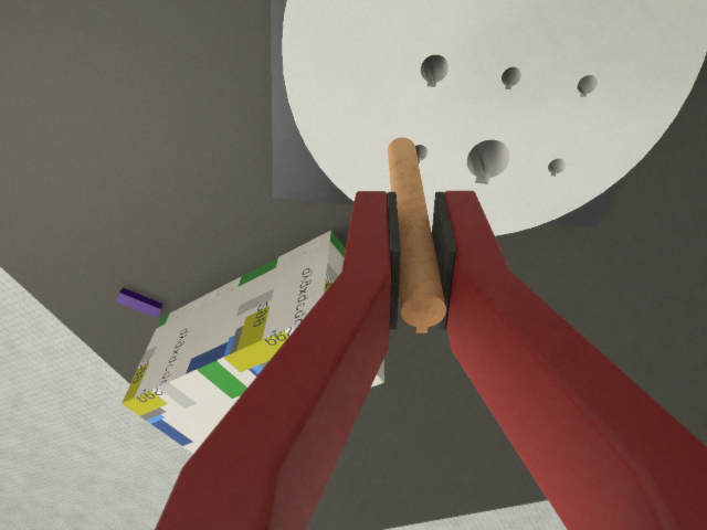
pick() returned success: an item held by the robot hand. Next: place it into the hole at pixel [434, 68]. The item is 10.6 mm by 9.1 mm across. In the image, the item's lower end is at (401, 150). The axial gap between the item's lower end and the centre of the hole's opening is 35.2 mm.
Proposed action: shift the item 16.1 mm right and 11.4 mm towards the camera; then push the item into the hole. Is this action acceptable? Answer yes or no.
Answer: No. Twist the item 6° clockwise, as seen from its tail end. Then make that move, and push it straight in.
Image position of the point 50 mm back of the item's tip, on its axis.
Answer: (413, 236)
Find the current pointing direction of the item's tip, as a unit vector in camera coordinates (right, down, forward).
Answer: [0.01, -0.60, 0.80]
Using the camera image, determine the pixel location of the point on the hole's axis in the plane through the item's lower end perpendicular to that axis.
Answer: (445, 105)
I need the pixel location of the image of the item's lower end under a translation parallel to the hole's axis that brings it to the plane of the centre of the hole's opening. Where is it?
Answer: (397, 109)
